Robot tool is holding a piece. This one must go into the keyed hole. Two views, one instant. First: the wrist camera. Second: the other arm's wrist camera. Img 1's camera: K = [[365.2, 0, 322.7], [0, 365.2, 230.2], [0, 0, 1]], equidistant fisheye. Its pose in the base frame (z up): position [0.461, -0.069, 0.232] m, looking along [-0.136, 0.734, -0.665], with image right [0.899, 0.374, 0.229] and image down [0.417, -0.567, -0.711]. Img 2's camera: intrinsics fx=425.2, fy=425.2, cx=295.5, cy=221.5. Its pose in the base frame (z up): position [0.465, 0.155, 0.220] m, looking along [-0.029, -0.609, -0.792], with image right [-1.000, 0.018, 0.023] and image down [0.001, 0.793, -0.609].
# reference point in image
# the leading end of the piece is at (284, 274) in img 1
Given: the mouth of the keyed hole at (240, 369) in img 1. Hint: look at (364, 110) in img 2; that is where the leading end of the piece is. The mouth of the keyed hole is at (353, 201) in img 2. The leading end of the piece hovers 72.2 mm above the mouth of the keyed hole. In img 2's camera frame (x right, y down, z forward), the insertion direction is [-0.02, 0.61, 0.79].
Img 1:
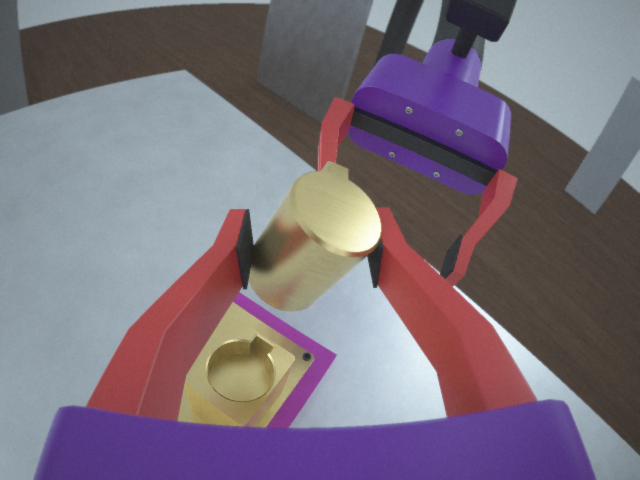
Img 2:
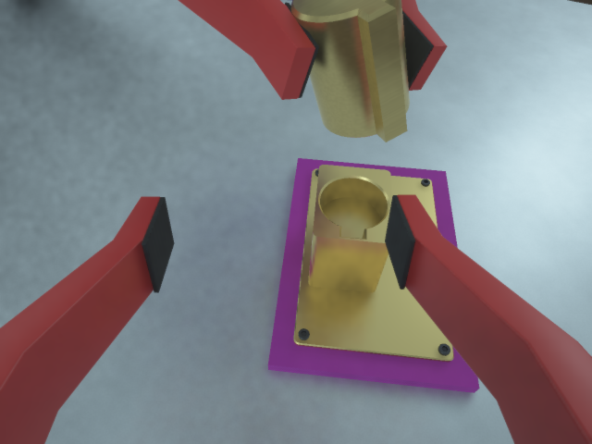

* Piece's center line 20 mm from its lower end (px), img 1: (305, 249)
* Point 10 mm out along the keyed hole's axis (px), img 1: (241, 361)
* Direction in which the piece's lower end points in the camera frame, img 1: [-0.47, 0.54, 0.70]
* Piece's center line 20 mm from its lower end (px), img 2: (356, 63)
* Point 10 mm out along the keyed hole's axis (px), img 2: (356, 188)
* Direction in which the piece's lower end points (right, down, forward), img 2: [0.27, 0.61, 0.75]
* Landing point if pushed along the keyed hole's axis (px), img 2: (343, 224)
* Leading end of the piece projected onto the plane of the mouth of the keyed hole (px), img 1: (265, 353)
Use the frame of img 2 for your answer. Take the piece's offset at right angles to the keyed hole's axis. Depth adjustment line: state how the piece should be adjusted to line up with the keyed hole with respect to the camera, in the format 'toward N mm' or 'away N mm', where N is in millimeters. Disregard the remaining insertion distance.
away 16.9 mm
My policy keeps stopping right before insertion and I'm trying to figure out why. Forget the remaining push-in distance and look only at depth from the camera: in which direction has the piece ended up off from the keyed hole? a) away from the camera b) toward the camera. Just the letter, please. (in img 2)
b
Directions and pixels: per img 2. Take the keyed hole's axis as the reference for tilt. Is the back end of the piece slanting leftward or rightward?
It slants leftward.
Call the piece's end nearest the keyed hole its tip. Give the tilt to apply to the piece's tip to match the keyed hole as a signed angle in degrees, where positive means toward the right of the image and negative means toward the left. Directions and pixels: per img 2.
-17°
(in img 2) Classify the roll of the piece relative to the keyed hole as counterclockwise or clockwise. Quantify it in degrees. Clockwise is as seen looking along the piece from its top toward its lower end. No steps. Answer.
31° counterclockwise
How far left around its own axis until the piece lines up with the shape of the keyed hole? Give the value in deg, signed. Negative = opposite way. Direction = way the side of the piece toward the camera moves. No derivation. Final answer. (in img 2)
+31
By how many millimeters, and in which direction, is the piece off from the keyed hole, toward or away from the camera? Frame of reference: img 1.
12.4 mm away from the camera
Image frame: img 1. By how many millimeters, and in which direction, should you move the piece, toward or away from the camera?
12.4 mm toward the camera
